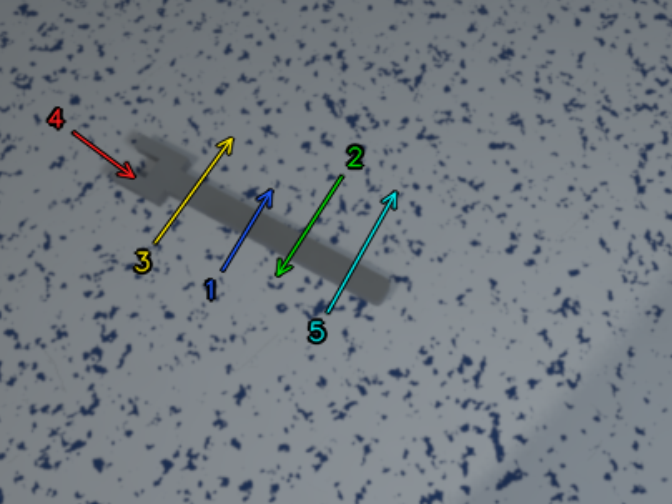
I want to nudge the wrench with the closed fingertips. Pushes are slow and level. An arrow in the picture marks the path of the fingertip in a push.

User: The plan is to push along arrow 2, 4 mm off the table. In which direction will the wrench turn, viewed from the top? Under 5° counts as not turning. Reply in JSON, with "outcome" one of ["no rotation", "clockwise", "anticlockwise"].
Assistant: {"outcome": "clockwise"}
